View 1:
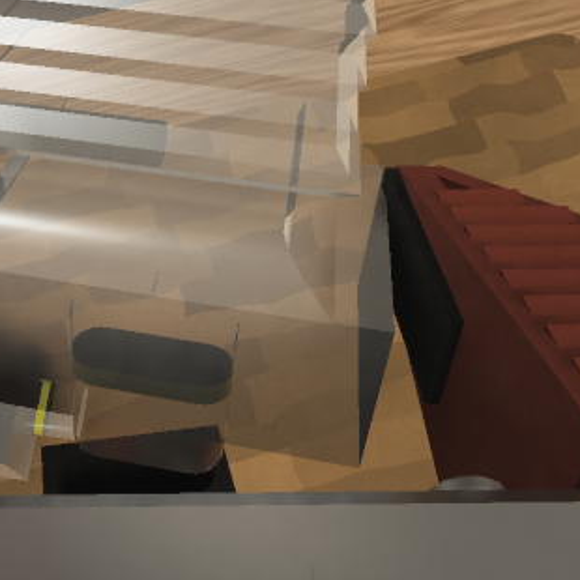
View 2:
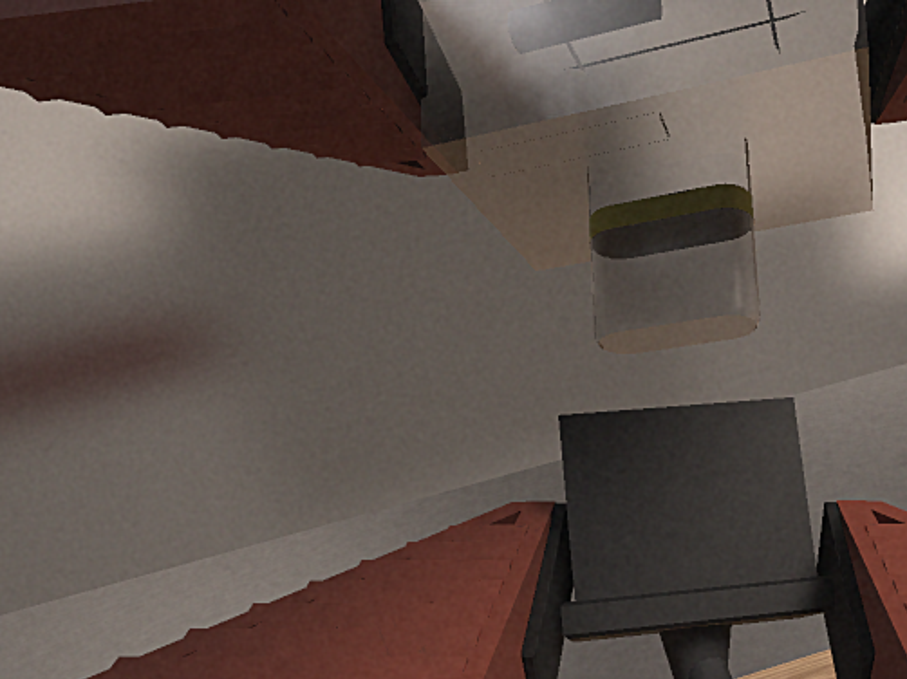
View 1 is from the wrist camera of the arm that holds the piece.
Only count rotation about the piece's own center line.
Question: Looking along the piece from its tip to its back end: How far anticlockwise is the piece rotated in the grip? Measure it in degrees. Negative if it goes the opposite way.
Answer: 12
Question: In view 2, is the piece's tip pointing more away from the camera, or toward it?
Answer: toward
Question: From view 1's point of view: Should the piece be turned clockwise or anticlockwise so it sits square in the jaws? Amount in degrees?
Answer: anticlockwise, 12 deg
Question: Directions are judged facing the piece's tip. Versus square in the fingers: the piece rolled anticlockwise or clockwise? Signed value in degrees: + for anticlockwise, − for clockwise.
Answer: 12
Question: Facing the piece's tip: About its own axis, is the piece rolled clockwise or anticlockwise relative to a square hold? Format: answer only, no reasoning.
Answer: anticlockwise
